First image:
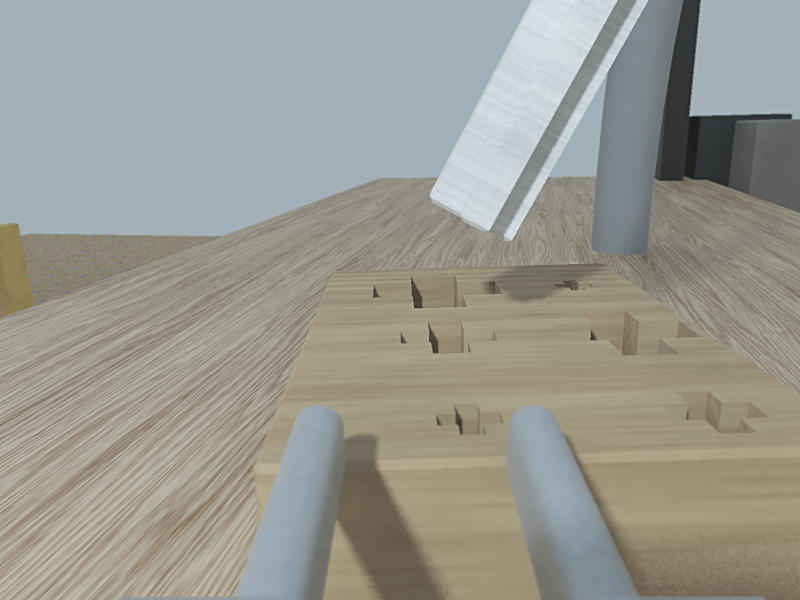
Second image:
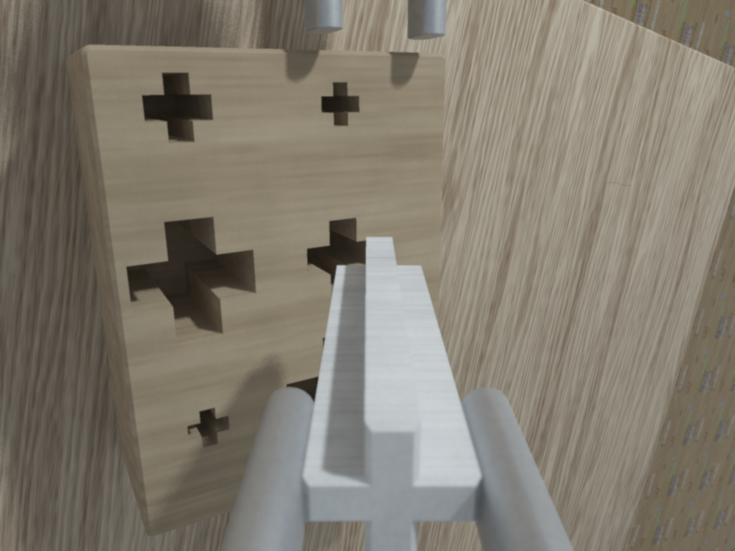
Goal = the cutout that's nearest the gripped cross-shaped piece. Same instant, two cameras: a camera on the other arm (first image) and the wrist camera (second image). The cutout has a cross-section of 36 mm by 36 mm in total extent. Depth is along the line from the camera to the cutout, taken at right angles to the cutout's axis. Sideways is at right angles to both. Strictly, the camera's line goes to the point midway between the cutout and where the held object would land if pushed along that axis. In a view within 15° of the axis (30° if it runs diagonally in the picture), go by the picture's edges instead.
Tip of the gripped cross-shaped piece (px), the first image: x=468, y=220
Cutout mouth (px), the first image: x=447, y=335
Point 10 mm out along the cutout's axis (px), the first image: x=447, y=310
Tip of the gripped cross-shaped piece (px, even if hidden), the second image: x=378, y=276
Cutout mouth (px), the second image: x=343, y=258
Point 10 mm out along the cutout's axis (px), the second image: x=353, y=263
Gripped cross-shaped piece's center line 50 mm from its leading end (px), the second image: x=381, y=326
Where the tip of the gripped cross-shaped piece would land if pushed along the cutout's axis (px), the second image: x=329, y=251
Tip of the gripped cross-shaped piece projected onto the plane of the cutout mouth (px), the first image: x=468, y=339
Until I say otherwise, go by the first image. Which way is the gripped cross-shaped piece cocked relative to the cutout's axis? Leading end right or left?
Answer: Left
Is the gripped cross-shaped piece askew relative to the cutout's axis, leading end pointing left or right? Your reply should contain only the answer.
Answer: Left
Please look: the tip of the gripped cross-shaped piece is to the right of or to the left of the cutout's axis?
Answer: Right
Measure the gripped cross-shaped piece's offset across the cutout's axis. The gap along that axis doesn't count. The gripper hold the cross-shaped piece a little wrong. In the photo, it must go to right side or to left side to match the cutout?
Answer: Left side
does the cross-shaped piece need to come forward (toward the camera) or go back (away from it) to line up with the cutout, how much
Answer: back, 3 mm
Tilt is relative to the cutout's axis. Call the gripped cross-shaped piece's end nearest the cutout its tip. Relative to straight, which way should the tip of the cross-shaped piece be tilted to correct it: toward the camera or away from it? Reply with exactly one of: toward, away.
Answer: away
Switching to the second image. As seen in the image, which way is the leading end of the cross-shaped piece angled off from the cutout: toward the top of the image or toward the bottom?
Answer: top
